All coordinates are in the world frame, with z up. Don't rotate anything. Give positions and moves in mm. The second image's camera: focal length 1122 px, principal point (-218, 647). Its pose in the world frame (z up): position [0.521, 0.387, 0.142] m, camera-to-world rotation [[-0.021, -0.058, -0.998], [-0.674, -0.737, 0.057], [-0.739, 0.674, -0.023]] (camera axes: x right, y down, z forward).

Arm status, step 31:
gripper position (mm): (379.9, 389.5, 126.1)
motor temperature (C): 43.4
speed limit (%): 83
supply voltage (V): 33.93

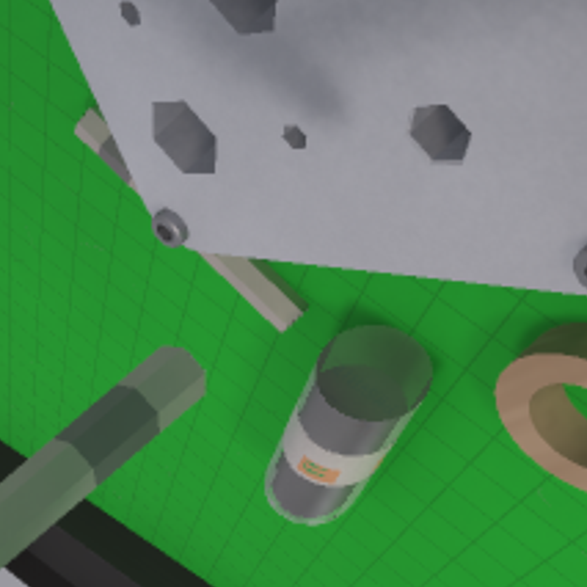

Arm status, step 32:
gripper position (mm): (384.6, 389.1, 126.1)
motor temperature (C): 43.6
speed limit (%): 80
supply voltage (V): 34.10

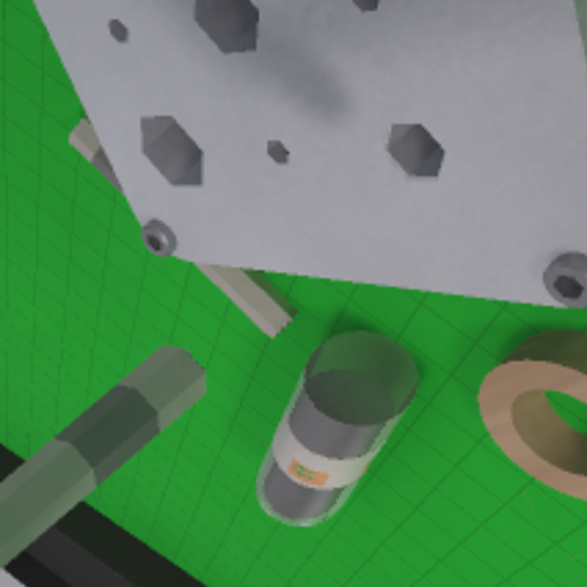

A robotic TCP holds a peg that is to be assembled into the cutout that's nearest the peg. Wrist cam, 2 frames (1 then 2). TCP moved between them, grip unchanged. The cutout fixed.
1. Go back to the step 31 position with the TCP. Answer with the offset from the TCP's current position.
(-4.7, 0.4, 0.0)
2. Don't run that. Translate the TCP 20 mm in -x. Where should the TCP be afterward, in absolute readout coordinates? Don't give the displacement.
(364.6, 389.1, 126.1)
